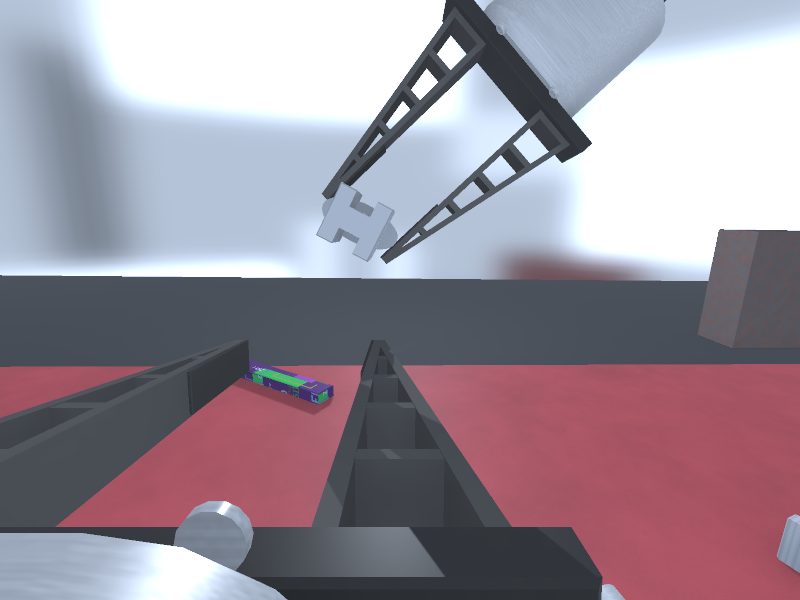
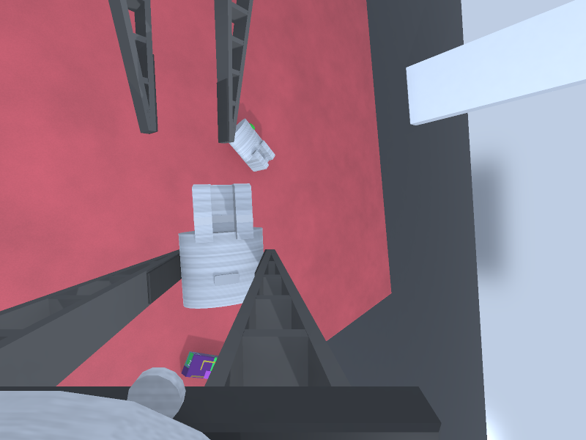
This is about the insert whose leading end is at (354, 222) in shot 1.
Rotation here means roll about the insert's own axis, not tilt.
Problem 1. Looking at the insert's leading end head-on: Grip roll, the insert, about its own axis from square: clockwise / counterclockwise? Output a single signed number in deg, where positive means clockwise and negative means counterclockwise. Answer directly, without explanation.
-20

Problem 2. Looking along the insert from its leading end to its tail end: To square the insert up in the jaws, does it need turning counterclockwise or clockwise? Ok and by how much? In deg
Clockwise, 20 deg

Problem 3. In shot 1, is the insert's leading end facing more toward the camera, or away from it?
Toward
